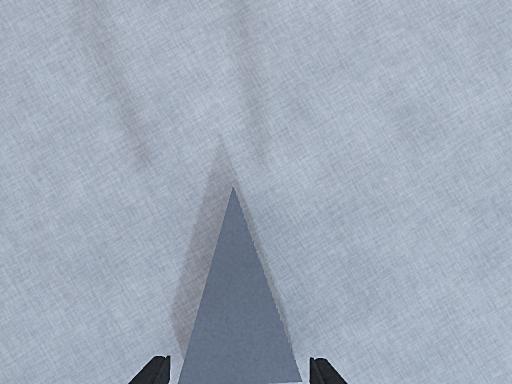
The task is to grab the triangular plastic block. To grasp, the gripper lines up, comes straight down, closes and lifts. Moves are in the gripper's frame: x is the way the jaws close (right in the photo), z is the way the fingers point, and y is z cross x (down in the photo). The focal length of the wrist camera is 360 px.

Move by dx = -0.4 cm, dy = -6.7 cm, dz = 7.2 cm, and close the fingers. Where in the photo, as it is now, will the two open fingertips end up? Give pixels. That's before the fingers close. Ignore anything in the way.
(191, 207) and (285, 210)

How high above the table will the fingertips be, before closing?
0.8 cm

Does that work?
Yes

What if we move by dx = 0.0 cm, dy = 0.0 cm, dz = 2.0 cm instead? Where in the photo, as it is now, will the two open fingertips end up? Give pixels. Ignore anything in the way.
(178, 349) and (302, 350)

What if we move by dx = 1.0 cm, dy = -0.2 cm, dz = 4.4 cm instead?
(205, 327) and (313, 329)
